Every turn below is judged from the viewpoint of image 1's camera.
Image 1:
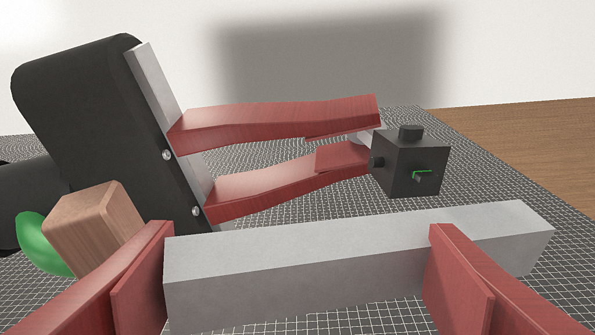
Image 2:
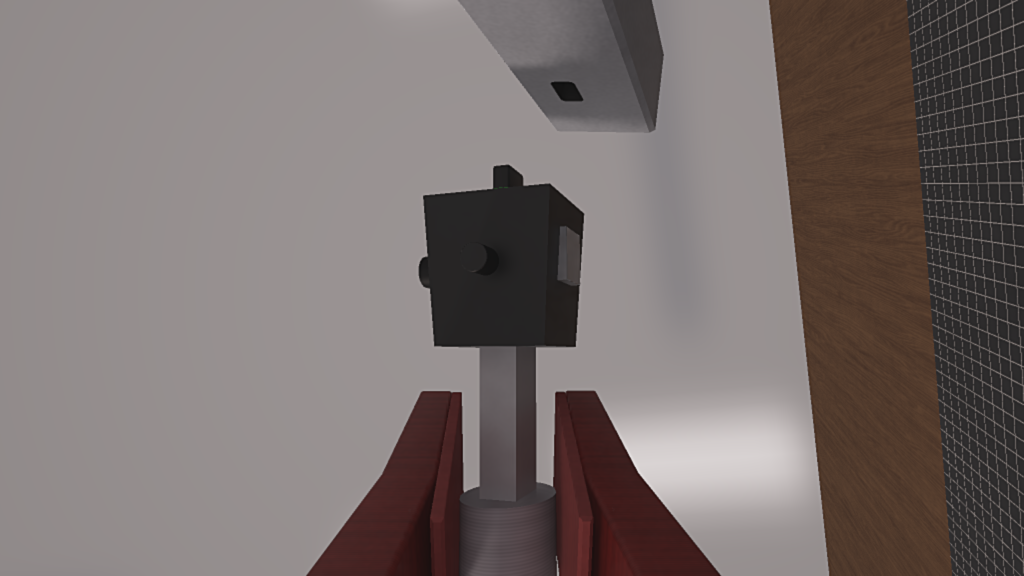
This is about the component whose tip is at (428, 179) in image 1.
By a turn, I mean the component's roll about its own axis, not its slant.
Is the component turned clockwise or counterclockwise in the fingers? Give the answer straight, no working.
clockwise
